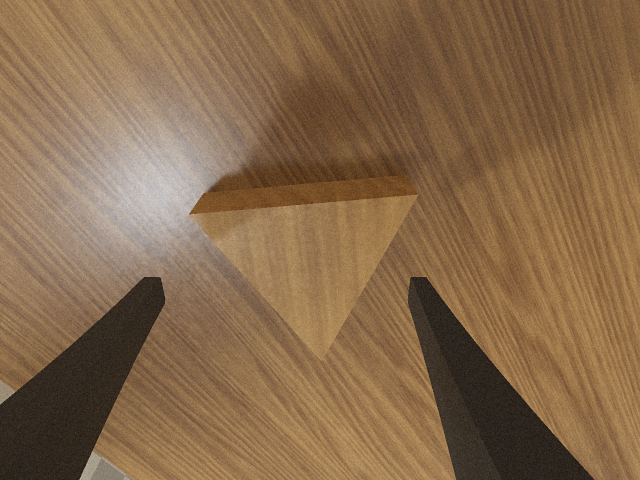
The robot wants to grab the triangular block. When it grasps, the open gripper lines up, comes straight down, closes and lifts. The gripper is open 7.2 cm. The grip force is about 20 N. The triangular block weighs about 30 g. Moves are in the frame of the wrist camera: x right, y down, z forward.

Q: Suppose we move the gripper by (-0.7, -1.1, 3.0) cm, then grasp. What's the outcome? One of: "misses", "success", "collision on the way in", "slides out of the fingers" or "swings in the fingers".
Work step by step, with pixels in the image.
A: Open fingertips: (175, 249) and (371, 249)
Their height above the table: 1.2 cm
Way in: a finger hits the triangular block at (374, 269).
Answer: collision on the way in
